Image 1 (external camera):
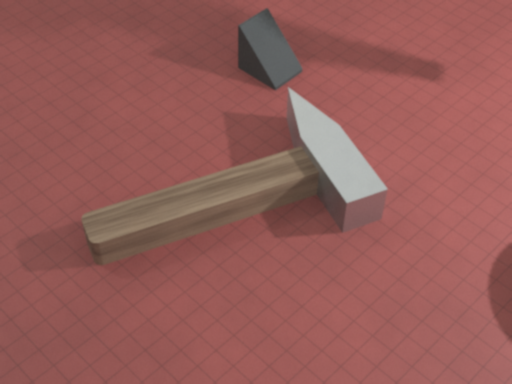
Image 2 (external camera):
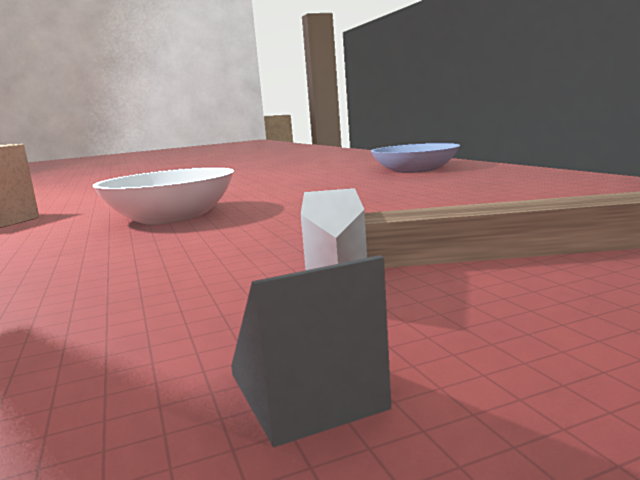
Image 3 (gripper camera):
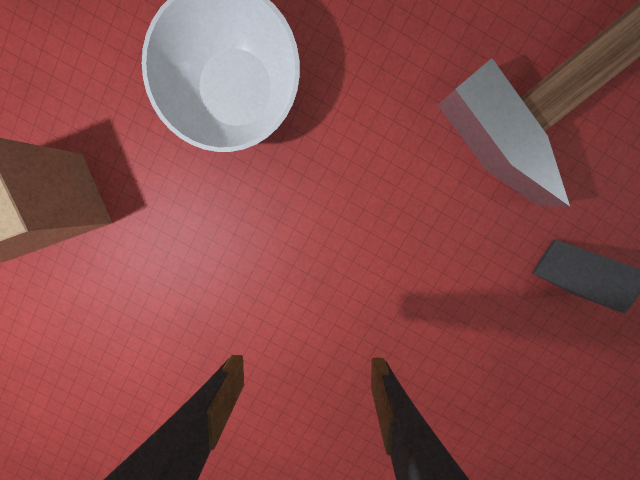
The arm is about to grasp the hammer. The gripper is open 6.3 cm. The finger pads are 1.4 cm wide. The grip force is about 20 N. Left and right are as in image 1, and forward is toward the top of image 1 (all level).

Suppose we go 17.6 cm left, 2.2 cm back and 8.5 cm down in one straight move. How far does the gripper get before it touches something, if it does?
All the way
